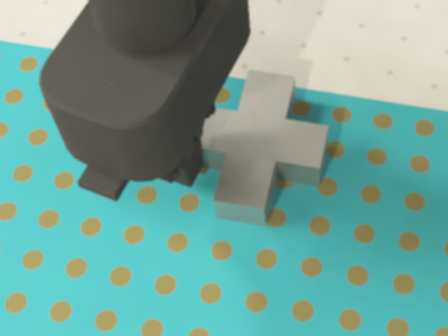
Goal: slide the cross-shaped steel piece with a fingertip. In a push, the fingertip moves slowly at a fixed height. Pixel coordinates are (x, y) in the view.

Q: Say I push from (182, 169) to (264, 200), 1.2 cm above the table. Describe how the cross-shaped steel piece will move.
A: It slides, and turns counterclockwise by about 35° (seen from above).
